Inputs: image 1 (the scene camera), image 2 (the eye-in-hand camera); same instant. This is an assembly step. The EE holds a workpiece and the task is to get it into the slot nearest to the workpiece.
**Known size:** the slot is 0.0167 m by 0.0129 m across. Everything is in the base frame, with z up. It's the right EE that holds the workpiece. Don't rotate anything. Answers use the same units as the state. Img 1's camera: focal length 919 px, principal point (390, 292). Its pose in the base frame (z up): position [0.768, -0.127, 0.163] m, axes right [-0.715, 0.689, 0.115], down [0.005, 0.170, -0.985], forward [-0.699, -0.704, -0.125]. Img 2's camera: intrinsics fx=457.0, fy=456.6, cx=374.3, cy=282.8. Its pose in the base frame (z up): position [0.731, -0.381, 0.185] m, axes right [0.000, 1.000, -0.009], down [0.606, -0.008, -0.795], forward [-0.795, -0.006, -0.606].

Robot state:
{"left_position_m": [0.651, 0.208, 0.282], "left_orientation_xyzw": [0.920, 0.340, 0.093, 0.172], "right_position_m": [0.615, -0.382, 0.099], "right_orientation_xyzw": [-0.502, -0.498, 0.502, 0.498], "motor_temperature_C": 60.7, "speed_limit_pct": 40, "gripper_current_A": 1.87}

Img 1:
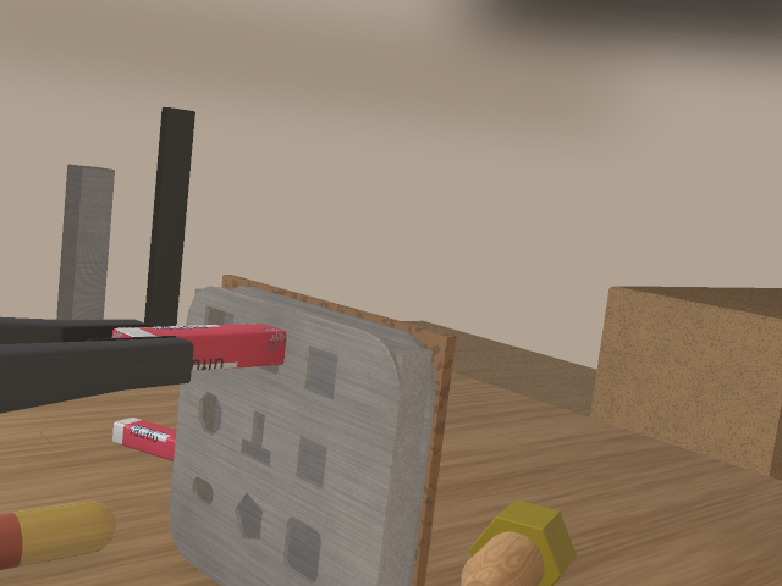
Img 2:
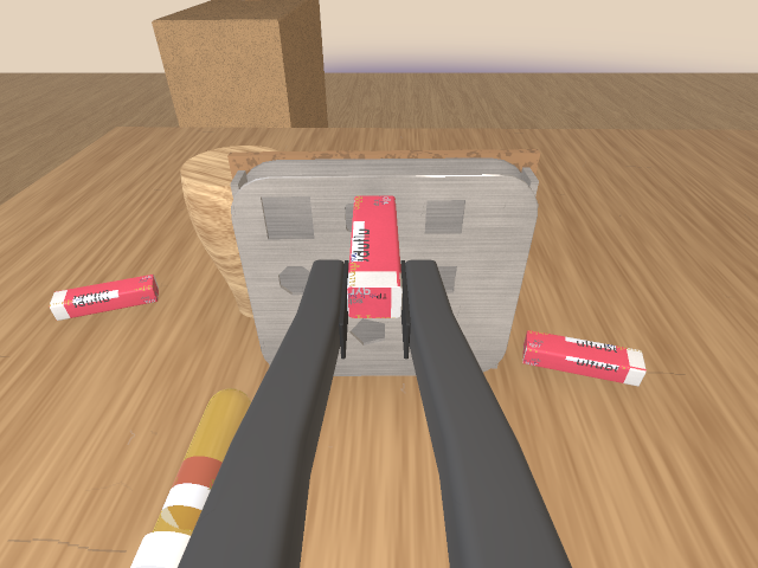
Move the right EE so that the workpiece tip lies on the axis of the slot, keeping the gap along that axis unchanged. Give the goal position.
[0.615, -0.385, 0.095]
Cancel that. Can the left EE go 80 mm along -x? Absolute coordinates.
[0.571, 0.208, 0.282]
